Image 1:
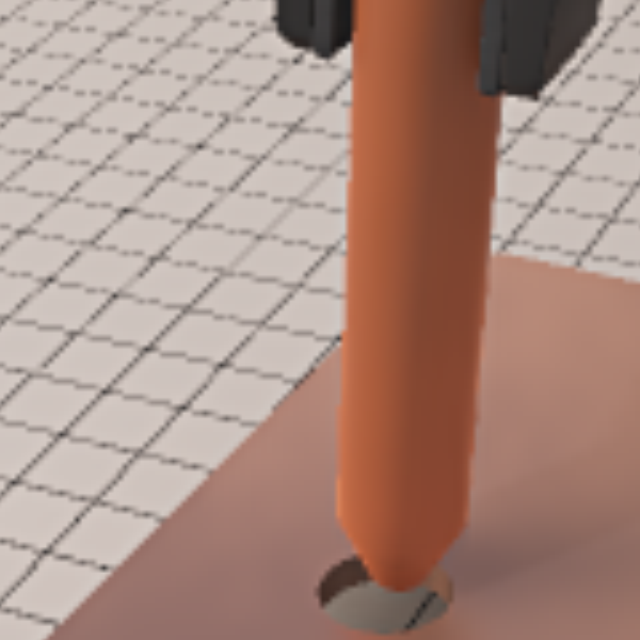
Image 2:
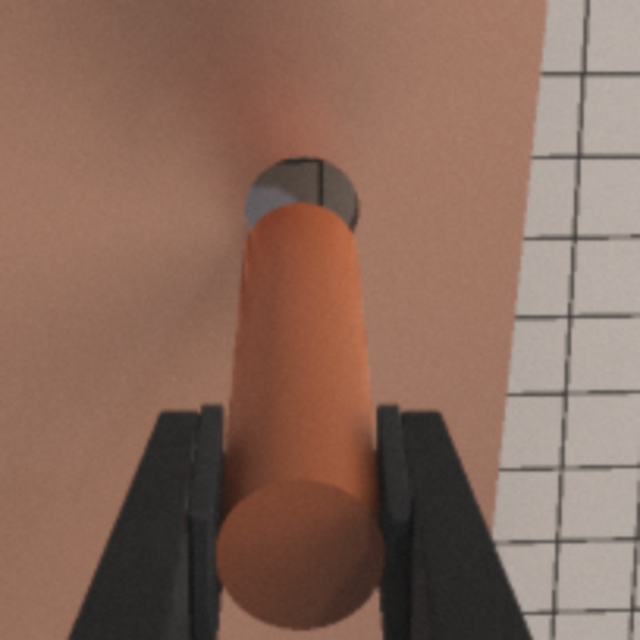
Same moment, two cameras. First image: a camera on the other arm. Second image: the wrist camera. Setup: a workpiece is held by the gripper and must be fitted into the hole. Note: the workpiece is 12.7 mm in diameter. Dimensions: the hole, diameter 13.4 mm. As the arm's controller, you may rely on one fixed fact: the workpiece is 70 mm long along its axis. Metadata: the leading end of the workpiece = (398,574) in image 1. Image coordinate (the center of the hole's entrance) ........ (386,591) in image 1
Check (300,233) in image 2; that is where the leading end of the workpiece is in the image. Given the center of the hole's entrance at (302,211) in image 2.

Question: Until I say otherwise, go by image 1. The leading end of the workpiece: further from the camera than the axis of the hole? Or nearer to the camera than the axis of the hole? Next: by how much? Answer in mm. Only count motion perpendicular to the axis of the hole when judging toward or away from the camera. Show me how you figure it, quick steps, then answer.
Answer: Image 1: tip at (398,574), hole at (386,591)
Image 2: tip at (300,233), hole at (302,211)
Let g be the gap along the axis, d the offset away from image 1's camera, and s the offset to the right in image 1
s ≈ 1.3 mm
In image 1 it looks 1.6 mm out along the axis: 0.79 g + 0.61 d = 1.6
In image 2 it looks 2.4 mm out along the axis: 0.34 g + 0.92 d + 0.21 s = 2.4
Solving: g = 0.3 mm, d = 2.2 mm
=> further, 2.2 mm
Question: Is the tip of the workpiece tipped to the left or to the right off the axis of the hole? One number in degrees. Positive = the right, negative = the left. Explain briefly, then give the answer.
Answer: Tip at (398,574)
50 mm back along its center line: (426,112)
If it were straight, that would be at (386,103)
The difference has a component of 38.6 px to the right
At about 11.85 px/mm, that's 38.6 / 11.85 = 3.3 mm
Its tail end leans asin(3.3 / 50) = 4° that way, so its tip points to the left
=> -4
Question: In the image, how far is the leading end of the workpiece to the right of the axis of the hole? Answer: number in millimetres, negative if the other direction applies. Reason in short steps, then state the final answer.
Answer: Tip at (398,574), hole at (386,591)
Gap along the axis ≈ 0.3 mm
Pushed straight in, it lands at (398,577)
Its miss has a component of 12.8 px to the right
Scale that way ≈ 10.18 px/mm
Offset = 12.8 / 10.18 = 1.3 mm
=> 1.3
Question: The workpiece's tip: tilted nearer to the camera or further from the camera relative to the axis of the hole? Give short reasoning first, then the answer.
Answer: Tip at (398,574)
50 mm back along its center line: (426,112)
If it were straight, that would be at (386,103)
The difference has a component of 8.1 px nearer to the camera
At about 5.11 px/mm, that's 8.1 / 5.11 = 1.6 mm
Its tail end leans asin(1.6 / 50) = 2° that way, so its tip points further from the camera
=> further
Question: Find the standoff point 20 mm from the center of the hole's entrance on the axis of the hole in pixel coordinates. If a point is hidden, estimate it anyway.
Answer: (381,419)
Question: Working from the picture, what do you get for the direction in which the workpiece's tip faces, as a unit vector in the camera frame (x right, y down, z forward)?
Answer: [-0.01, 0.78, 0.63]
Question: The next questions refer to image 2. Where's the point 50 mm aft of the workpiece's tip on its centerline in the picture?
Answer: (300,432)
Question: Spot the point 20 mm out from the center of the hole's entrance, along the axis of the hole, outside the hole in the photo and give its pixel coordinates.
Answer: (316,275)
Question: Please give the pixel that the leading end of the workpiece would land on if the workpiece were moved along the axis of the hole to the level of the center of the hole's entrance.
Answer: (300,232)
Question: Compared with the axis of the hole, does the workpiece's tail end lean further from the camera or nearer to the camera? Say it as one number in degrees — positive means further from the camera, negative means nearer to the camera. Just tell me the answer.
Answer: -1
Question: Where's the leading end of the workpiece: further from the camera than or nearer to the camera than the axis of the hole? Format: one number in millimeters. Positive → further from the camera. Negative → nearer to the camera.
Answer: 2.5
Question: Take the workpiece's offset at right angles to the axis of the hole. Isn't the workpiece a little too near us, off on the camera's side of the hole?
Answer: No
